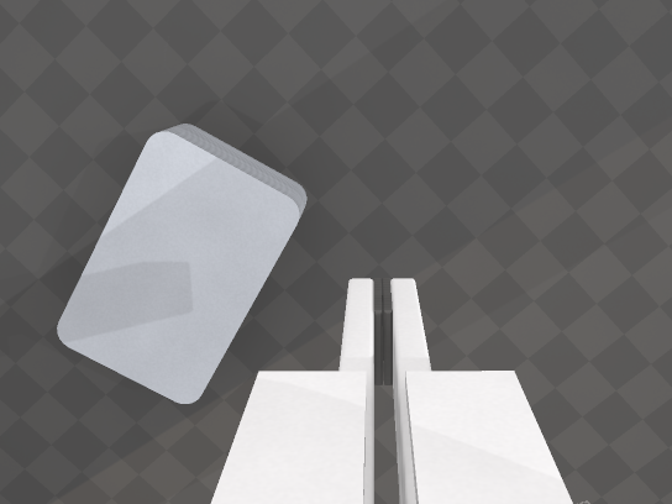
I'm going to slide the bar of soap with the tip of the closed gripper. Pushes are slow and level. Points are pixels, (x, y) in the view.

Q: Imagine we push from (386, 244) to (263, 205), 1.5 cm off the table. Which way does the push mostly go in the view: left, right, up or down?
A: left

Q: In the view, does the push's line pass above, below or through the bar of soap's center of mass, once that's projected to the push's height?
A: Above it

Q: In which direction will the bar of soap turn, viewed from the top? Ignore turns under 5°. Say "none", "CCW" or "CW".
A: CCW
